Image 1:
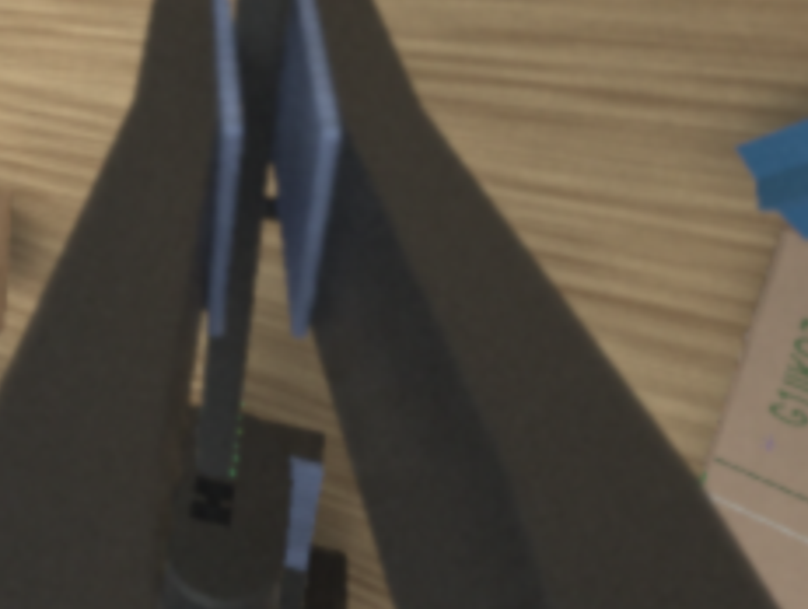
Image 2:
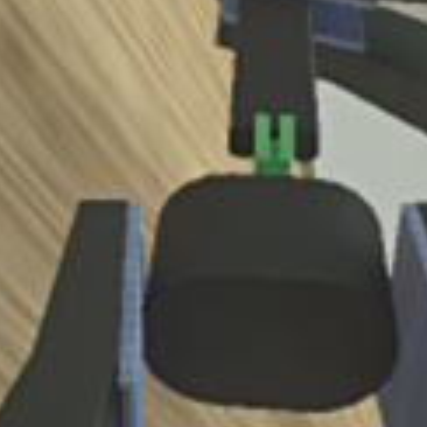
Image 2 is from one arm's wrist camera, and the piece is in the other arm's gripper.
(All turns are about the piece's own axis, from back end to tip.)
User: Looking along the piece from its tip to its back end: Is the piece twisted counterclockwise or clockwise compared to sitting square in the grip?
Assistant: Counterclockwise

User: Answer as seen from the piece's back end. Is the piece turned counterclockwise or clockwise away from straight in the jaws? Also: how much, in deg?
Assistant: Clockwise, 11.0°

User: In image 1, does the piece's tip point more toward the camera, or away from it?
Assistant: Away

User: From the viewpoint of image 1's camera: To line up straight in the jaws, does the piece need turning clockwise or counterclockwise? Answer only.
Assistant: Counterclockwise
